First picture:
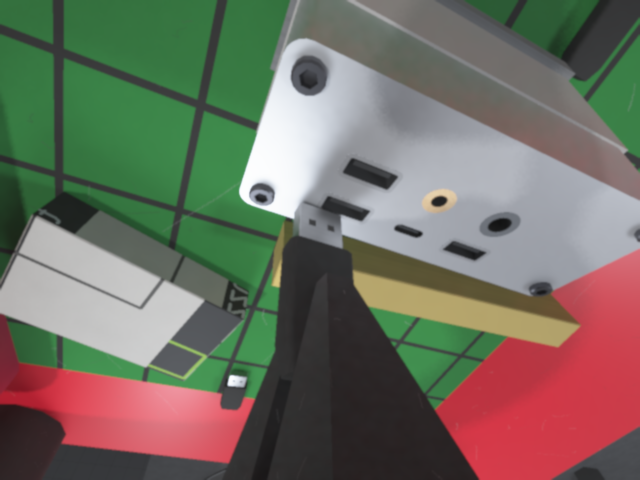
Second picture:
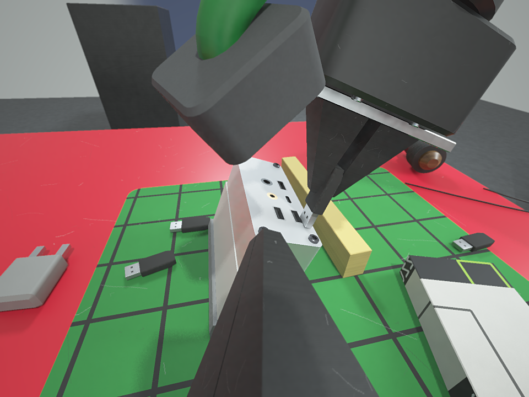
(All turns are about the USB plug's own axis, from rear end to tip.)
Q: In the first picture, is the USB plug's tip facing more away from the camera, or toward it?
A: Away
